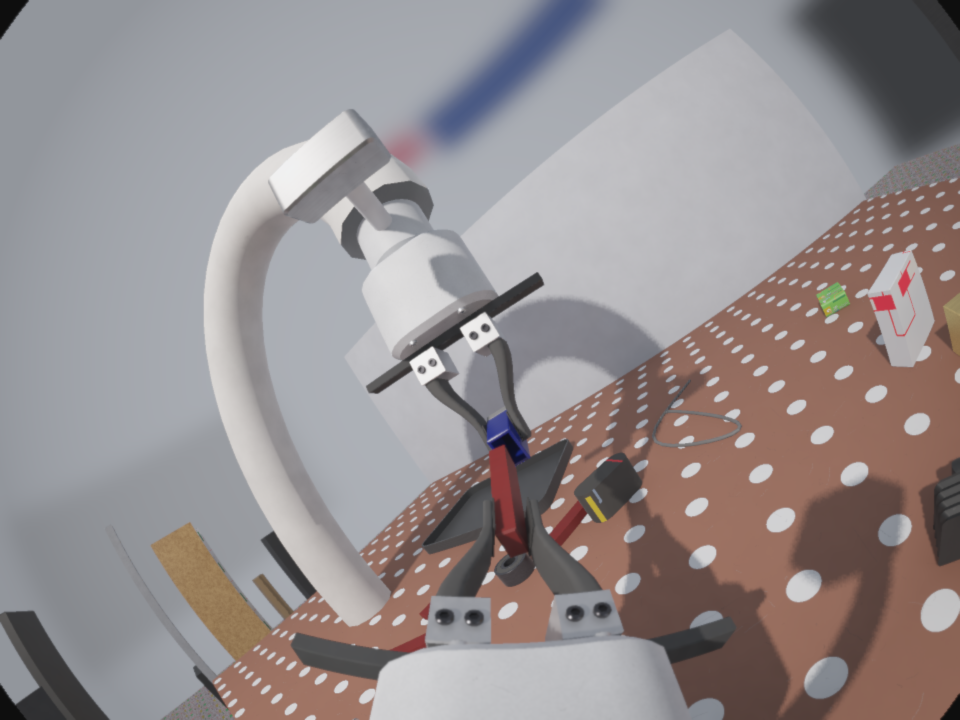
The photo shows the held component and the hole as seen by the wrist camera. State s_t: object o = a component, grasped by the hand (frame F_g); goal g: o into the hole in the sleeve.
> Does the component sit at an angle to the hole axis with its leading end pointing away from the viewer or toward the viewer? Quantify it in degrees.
toward, 3°

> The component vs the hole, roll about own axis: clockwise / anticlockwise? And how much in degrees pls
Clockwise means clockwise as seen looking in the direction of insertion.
clockwise, 10°

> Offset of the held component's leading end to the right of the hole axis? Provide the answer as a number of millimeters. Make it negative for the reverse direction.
-3.8

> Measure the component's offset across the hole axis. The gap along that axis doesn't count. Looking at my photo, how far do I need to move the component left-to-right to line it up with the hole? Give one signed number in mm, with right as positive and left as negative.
+3.8 mm

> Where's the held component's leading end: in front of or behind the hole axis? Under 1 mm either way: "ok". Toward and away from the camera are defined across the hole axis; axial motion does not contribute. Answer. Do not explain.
behind

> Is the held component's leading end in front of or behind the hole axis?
behind

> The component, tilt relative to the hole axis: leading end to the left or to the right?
left

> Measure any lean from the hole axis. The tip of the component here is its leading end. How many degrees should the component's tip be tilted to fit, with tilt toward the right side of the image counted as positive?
2°

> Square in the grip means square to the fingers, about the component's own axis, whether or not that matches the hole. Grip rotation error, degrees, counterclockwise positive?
+25°
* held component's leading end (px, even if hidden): (502, 458)
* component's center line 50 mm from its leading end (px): (510, 521)
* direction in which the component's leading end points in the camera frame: [-0.02, -0.31, 0.95]
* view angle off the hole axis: 30°
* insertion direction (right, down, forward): [0.02, -0.27, 0.96]
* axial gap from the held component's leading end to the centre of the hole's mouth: 1.4 mm
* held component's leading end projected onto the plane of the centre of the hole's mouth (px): (502, 457)
